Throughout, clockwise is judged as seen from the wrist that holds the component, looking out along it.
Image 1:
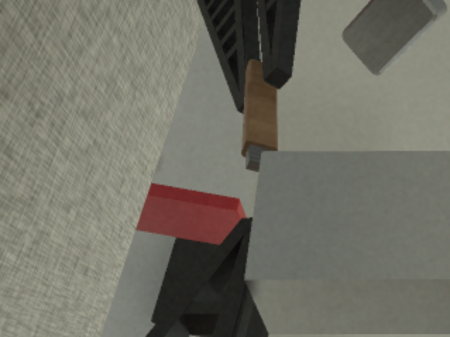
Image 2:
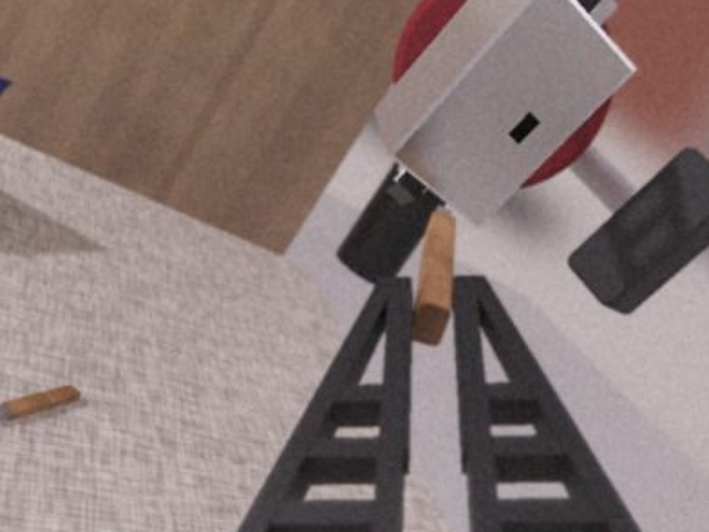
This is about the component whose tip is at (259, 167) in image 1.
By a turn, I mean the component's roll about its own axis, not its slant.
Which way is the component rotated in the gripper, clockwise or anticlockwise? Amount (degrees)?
Clockwise, 18°
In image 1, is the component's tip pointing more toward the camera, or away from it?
Toward
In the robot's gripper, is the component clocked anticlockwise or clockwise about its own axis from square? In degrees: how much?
Clockwise, 18°
